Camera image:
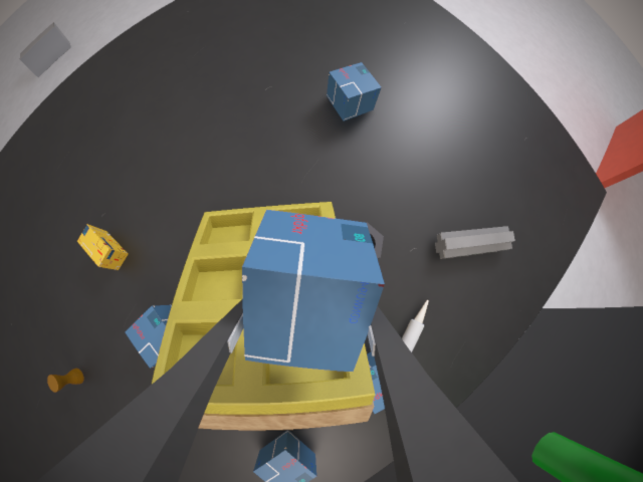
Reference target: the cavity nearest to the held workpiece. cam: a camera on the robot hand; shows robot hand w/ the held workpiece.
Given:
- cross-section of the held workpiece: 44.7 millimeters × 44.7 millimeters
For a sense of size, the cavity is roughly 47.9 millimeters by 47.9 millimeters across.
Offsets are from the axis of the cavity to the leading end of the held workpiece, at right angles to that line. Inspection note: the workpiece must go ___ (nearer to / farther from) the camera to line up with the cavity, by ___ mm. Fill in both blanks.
Farther from, 18.5 mm
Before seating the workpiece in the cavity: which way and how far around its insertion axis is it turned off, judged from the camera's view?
clockwise 6°
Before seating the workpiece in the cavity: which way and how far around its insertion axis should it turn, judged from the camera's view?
counterclockwise 6°
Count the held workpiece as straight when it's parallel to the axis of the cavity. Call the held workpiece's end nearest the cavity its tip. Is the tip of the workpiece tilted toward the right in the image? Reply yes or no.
no
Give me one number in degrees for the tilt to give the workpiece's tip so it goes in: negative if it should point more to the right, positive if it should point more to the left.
-11°
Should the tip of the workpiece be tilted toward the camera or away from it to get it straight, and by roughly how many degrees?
Away from the camera, 8°
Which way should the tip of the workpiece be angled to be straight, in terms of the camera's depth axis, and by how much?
Away from the camera, 8°
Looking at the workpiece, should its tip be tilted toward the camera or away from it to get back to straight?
away
